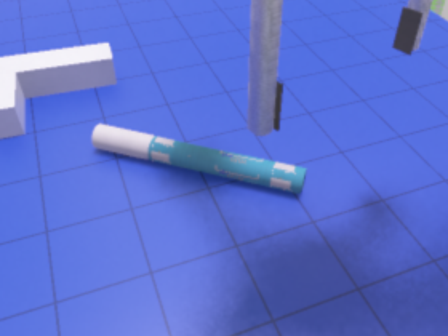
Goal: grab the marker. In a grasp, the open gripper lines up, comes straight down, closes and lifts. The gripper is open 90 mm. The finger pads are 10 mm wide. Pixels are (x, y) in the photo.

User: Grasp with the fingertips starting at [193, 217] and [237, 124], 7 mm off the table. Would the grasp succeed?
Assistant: Yes.
